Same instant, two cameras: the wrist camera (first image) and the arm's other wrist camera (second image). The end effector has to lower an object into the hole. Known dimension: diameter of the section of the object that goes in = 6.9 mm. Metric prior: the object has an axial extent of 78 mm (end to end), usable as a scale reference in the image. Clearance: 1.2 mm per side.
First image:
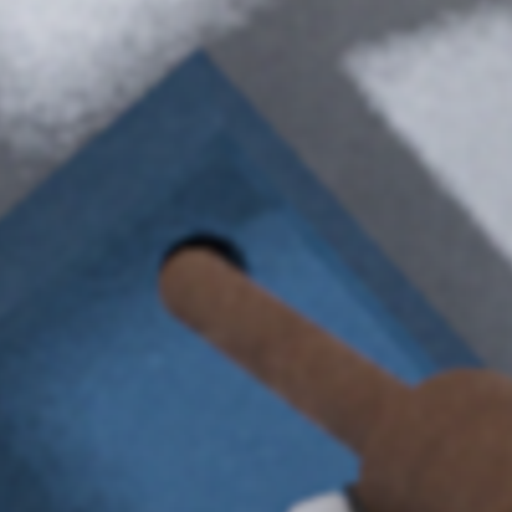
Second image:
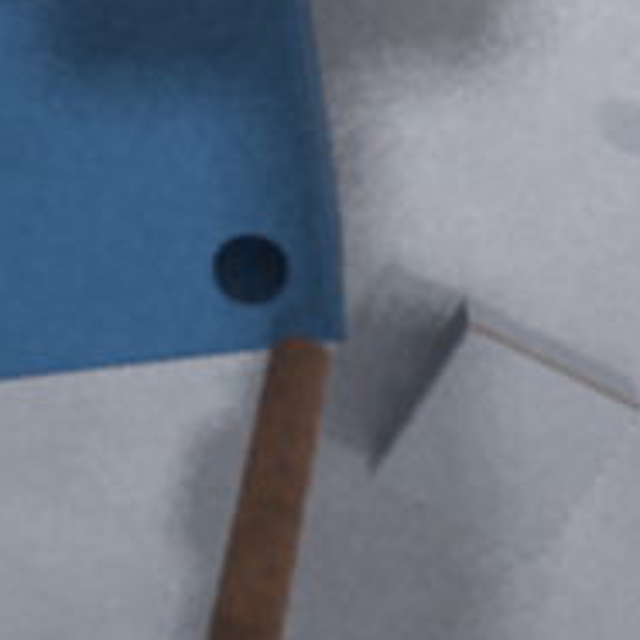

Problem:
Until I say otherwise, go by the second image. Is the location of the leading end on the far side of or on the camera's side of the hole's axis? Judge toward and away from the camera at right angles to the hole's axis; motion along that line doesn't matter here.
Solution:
far side

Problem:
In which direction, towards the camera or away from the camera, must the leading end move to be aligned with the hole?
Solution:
towards

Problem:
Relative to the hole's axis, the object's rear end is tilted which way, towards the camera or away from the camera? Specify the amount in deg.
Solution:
away, 16°

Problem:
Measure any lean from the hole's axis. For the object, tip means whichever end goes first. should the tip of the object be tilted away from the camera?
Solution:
yes

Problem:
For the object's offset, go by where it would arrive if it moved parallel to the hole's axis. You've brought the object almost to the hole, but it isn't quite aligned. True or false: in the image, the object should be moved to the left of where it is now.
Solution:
True

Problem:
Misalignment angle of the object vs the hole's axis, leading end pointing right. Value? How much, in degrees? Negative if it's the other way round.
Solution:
6

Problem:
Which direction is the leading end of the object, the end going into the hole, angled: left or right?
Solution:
right
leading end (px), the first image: [193, 285]
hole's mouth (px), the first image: [204, 277]
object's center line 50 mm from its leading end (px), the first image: [418, 446]
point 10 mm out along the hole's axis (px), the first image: [210, 307]
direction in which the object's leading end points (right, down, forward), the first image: [-0.31, -0.21, 0.93]
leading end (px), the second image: [299, 360]
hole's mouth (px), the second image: [250, 270]
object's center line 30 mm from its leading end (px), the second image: [258, 567]
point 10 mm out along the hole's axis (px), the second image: [247, 304]
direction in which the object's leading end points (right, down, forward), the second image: [0.20, -0.56, 0.80]
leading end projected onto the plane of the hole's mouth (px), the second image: [301, 280]
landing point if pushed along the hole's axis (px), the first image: [181, 222]
